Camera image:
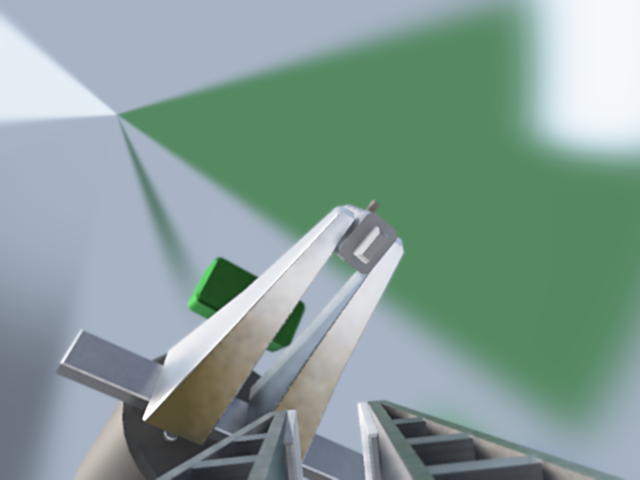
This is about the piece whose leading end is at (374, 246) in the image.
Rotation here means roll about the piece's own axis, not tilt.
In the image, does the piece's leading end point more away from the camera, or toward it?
toward

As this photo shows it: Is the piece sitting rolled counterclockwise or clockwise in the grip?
clockwise

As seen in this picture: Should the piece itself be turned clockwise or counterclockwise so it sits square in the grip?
counterclockwise

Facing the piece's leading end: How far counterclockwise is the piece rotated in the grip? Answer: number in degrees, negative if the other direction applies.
-10.7
